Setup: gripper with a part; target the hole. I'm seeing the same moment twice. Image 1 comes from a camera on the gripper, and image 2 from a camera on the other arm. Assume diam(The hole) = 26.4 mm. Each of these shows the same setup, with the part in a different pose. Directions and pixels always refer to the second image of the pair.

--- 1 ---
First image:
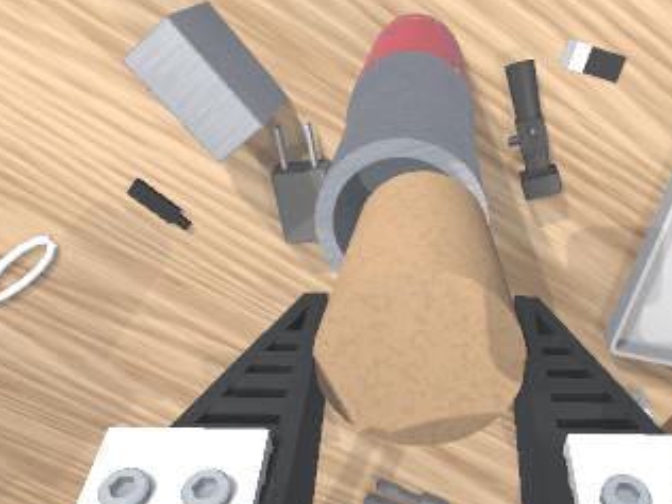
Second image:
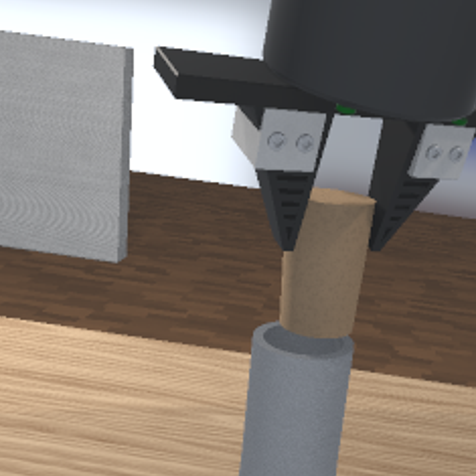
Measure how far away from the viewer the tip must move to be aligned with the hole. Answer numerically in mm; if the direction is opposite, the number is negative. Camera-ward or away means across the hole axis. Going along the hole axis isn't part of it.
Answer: -1.9
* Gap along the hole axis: 4.6 mm

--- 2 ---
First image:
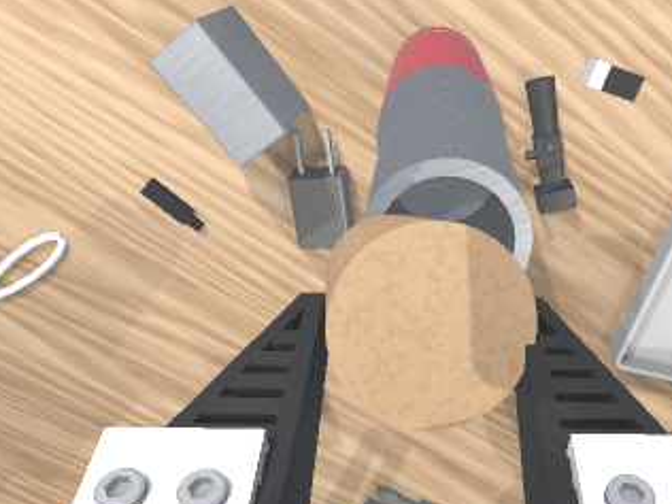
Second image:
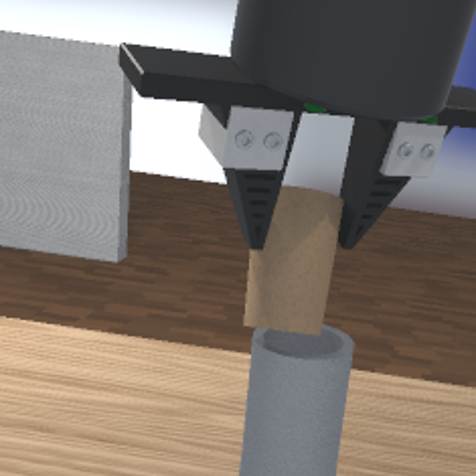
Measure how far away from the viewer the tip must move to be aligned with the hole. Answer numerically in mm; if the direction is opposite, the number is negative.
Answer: +9.5
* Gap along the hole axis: 5.7 mm

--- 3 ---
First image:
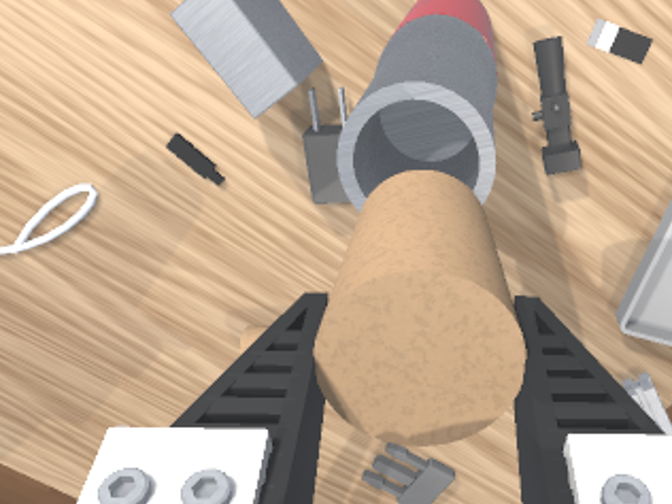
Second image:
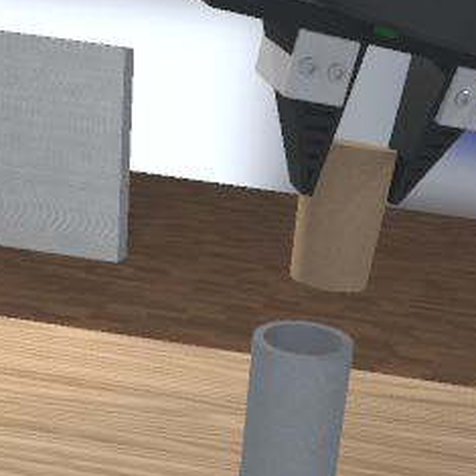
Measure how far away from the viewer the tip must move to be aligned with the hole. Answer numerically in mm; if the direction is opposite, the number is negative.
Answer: +3.3
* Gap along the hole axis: 21.8 mm

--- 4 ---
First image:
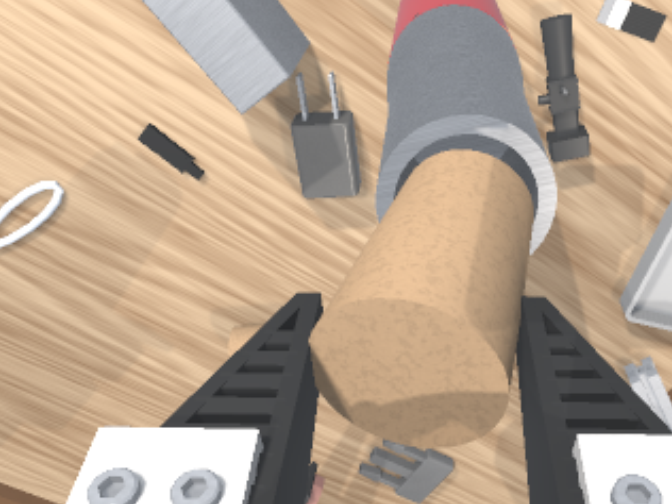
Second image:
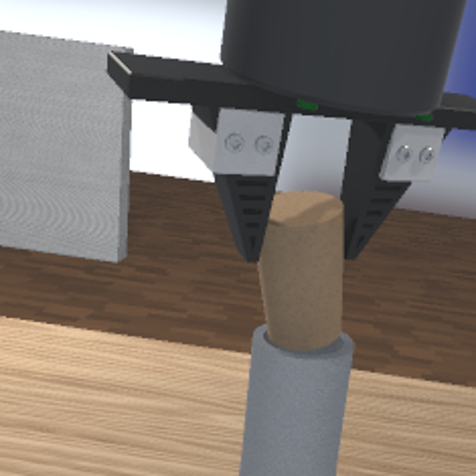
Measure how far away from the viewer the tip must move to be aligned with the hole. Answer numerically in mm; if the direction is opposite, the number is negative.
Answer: -0.1
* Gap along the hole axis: 3.1 mm
